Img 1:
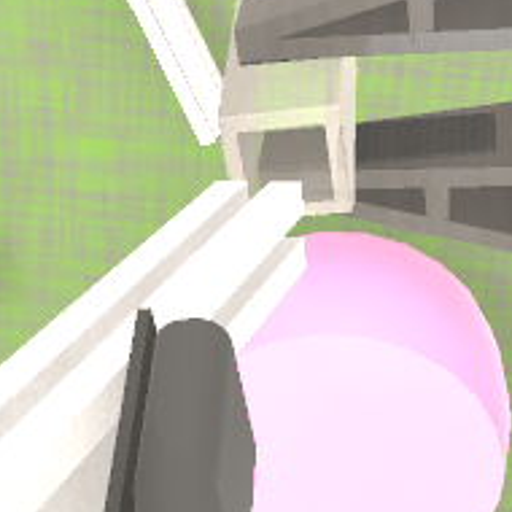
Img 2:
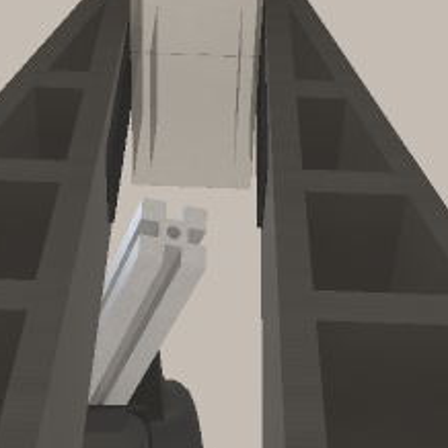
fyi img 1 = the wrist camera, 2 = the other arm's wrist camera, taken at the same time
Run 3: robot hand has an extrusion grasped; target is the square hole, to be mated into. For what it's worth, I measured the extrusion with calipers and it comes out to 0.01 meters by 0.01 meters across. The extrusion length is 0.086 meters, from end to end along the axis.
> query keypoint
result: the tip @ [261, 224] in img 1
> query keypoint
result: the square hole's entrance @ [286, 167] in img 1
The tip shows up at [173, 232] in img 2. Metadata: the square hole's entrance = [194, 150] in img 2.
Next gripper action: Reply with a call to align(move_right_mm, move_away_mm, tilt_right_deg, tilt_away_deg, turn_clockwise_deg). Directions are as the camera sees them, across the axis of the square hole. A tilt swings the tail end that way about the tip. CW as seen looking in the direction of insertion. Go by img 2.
align(2.6, -1.8, 16, -11, -3)

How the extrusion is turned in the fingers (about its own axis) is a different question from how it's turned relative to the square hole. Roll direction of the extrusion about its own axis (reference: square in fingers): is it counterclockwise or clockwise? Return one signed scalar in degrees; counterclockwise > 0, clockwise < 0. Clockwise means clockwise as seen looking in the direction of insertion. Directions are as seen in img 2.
-4
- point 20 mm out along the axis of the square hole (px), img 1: [278, 257]
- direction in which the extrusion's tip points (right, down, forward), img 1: [0.28, -0.41, 0.87]
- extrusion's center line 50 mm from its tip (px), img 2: [94, 384]
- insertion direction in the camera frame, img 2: [0.04, -0.86, -0.50]
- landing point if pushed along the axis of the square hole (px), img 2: [175, 141]
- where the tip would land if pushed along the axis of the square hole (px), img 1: [269, 149]

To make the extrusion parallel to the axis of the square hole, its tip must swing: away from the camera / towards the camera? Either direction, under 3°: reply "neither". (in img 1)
towards
